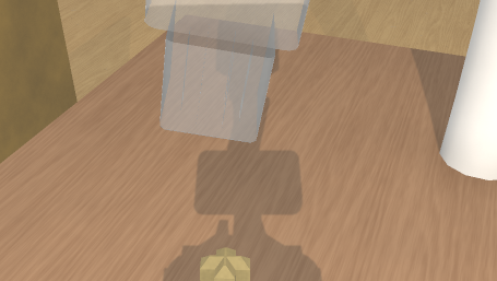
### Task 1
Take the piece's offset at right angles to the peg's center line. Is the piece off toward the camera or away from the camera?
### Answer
away from the camera

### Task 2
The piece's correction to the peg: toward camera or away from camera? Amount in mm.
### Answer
Toward camera, 4.2 mm.

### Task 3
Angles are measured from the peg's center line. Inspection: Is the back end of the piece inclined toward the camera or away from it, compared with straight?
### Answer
The back end is inclined 13° toward the camera.

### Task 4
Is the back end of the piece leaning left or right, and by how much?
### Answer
Right, 8°

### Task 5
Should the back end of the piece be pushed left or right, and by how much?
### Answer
Left, 8°

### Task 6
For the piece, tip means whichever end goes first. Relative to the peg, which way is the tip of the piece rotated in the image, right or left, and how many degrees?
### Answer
Left, 8 degrees

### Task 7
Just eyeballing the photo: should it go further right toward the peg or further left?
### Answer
It should go further right.

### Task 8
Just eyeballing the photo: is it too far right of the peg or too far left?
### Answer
It's too far left.
